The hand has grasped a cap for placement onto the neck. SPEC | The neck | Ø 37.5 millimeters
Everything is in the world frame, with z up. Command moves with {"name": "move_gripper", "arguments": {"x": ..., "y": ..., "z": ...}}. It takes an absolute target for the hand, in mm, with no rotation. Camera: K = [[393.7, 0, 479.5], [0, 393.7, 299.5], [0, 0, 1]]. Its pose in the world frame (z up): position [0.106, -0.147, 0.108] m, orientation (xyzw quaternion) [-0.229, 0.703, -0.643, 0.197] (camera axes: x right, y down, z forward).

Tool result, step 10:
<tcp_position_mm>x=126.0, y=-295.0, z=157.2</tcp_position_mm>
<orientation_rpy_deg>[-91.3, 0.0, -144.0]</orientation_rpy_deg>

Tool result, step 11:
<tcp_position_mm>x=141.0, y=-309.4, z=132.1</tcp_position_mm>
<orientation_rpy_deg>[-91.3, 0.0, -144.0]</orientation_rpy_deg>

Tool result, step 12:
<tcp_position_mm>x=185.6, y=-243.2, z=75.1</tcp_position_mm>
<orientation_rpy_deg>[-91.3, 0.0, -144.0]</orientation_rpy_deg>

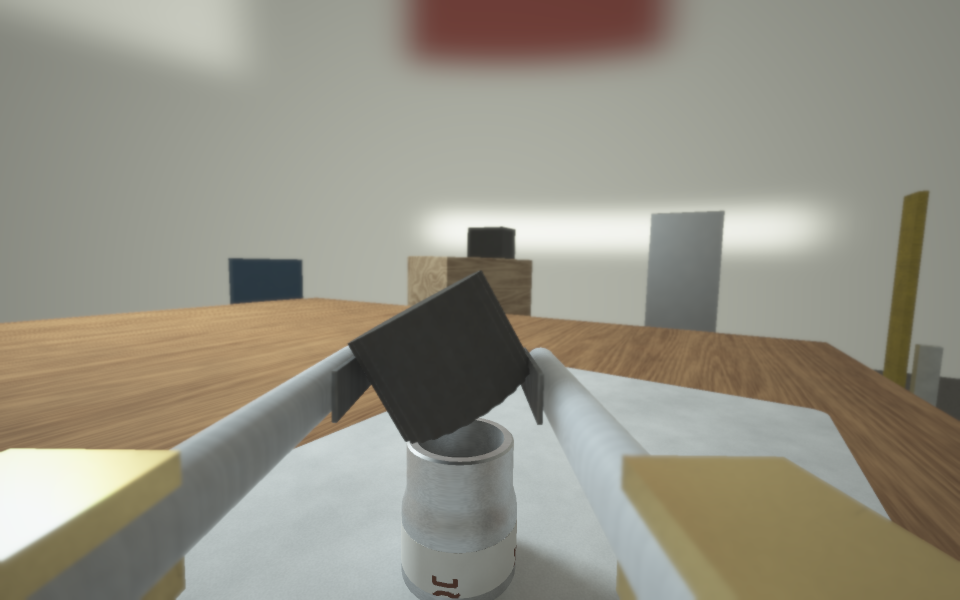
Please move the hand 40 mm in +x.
{"name": "move_gripper", "arguments": {"x": 225.6, "y": -243.2, "z": 75.1}}
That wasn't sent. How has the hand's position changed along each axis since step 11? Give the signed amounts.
x=44.6, y=66.2, z=-57.0
